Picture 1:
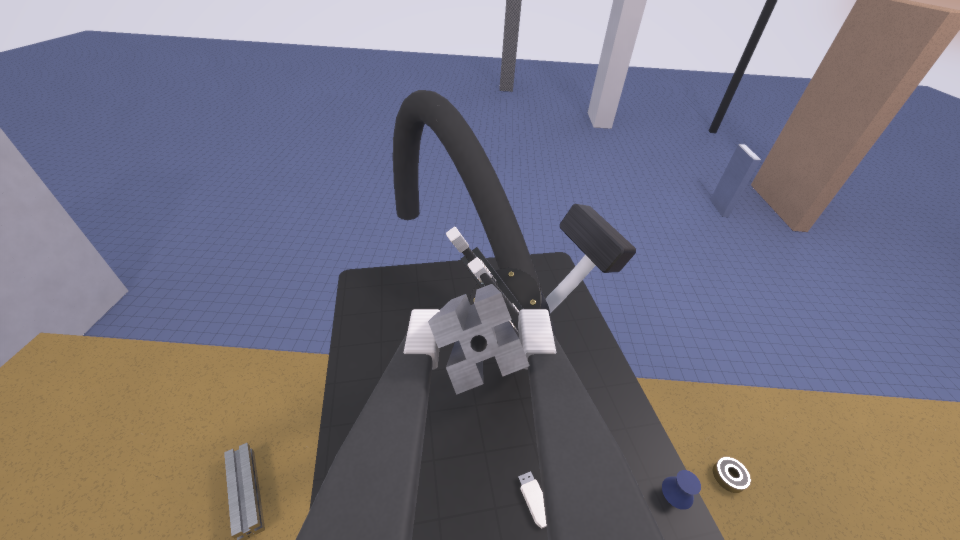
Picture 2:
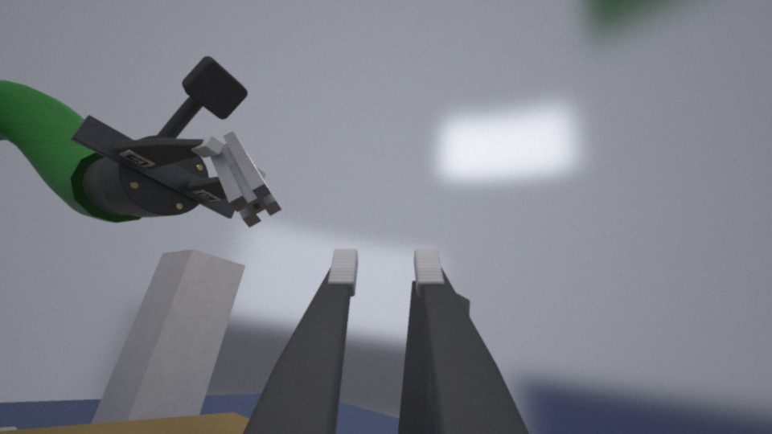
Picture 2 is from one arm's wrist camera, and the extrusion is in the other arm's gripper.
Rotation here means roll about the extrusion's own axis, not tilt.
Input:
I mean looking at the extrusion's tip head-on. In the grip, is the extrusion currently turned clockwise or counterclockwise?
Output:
Clockwise
